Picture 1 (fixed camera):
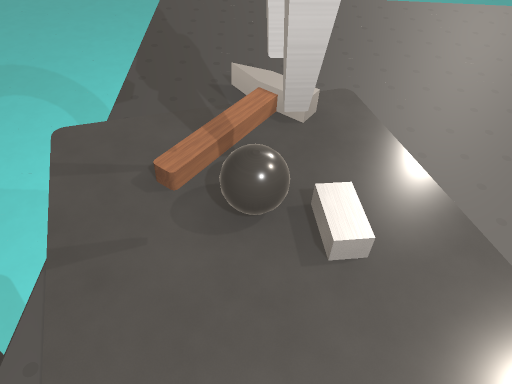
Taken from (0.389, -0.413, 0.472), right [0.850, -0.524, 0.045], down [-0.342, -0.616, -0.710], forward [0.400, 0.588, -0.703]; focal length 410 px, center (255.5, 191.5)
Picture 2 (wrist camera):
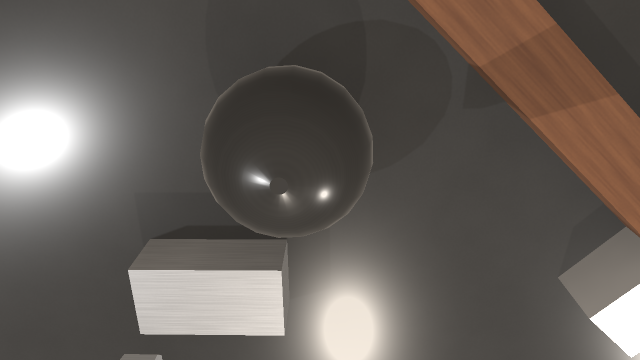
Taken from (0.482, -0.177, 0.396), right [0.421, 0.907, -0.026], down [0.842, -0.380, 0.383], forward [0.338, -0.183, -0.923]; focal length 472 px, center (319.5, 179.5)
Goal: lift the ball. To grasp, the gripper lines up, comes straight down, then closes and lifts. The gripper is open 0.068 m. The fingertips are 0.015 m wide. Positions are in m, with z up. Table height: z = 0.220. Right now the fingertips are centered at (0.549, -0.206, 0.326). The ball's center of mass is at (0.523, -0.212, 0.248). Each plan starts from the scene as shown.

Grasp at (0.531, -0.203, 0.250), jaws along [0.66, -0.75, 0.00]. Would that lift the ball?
Yes

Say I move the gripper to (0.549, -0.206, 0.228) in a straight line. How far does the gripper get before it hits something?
About 0.062 m

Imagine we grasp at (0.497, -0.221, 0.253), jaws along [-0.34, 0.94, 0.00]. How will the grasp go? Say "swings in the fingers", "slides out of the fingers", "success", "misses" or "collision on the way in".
slides out of the fingers

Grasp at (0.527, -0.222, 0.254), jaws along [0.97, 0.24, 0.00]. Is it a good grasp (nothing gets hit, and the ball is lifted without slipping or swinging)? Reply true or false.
true

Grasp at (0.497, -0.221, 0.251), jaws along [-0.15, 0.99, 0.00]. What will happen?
It slips out as the fingers close.

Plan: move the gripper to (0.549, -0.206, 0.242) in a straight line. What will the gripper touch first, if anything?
The ball

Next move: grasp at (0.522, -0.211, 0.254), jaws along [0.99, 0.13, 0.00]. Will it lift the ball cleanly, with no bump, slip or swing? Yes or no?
Yes

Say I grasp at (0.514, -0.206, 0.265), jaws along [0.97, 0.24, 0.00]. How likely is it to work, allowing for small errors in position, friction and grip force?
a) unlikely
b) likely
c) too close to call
c

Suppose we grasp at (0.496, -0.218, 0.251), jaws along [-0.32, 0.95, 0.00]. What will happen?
It slips out as the fingers close.

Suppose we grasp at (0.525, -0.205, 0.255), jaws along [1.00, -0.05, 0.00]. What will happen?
It's held firmly, and lifts cleanly.

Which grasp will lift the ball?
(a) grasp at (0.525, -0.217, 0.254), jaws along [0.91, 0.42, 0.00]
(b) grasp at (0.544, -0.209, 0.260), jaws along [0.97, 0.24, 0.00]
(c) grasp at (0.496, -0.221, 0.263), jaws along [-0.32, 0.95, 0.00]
(a)

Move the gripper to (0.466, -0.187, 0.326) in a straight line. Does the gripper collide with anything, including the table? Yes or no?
No

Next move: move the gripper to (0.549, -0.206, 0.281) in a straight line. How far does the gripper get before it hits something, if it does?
All the way
